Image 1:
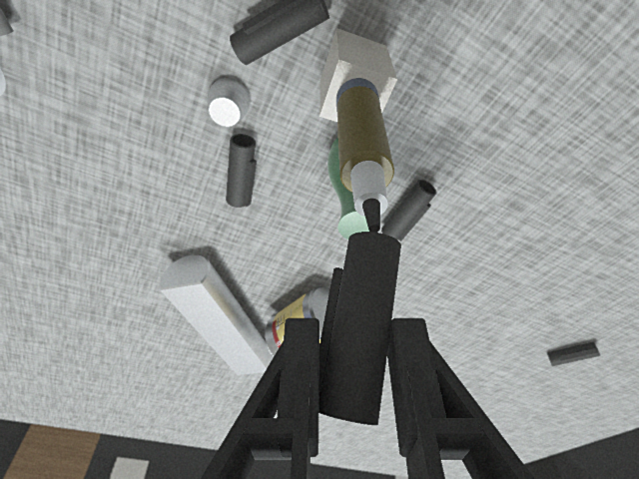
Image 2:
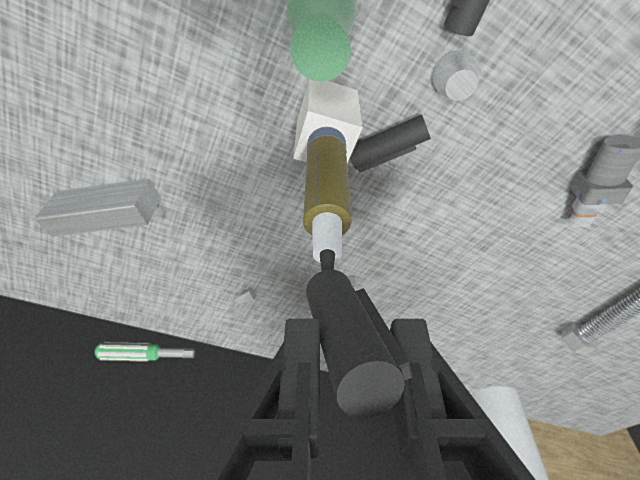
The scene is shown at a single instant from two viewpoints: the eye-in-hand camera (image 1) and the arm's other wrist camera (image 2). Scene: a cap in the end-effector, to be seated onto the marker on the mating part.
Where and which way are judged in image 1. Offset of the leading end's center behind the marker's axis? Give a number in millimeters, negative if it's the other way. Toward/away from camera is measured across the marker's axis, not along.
0
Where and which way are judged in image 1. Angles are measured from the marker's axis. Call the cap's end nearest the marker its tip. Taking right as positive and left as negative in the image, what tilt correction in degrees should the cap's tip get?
-15°
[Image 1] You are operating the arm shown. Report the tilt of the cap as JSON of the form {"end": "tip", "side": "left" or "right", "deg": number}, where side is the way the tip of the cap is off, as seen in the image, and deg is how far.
{"end": "tip", "side": "right", "deg": 15}
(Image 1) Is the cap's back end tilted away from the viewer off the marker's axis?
yes
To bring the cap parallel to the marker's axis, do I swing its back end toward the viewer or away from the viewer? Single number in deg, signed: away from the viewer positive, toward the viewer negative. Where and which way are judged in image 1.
-23
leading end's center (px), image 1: [374, 241]
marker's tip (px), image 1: [374, 229]
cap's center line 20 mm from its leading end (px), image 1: [363, 314]
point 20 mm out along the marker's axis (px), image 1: [382, 286]
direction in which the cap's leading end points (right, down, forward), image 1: [0.19, -0.93, 0.33]
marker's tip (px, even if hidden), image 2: [327, 278]
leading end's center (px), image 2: [328, 290]
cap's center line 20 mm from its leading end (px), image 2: [343, 325]
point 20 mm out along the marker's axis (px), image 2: [327, 333]
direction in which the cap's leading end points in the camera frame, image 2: [-0.19, -0.34, 0.92]
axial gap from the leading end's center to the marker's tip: 5 mm
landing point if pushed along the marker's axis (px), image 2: [328, 278]
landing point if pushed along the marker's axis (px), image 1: [373, 229]
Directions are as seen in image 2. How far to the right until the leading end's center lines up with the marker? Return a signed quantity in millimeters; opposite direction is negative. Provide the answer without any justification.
0
